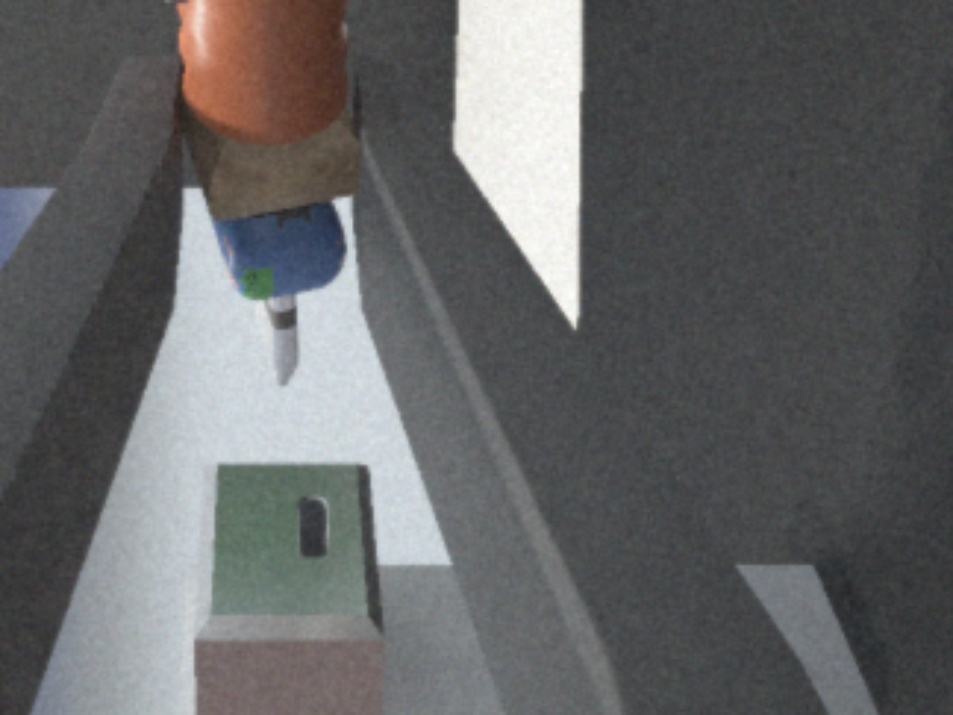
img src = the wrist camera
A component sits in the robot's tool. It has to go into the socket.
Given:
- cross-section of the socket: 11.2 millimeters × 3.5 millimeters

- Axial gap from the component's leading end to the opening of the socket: 30.3 mm
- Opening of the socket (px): [313, 526]
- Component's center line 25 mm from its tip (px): [271, 213]
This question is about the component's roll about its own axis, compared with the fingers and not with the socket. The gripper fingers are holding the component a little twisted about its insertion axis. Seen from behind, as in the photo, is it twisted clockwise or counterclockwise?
Counterclockwise
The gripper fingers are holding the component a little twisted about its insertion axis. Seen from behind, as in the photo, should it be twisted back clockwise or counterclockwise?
Clockwise
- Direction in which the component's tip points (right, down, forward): [0.03, 0.81, 0.58]
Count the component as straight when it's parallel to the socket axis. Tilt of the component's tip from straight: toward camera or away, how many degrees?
Away, 13°
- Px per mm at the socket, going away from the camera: 5.3
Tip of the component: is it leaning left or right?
Right.
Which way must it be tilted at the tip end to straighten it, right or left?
left
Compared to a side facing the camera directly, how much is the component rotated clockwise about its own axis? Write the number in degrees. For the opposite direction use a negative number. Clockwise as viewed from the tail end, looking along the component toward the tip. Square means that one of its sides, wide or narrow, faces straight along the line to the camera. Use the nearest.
-12
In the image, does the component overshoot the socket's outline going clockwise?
No.
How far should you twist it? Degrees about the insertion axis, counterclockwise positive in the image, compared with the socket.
-14
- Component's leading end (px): [278, 371]
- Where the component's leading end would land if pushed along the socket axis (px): [277, 576]
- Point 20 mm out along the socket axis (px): [314, 396]
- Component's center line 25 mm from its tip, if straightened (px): [278, 181]
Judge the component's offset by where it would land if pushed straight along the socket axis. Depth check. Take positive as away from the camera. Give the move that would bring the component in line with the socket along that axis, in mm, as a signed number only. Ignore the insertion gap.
+9.2
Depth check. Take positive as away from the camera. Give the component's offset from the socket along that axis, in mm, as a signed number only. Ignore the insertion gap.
-9.2
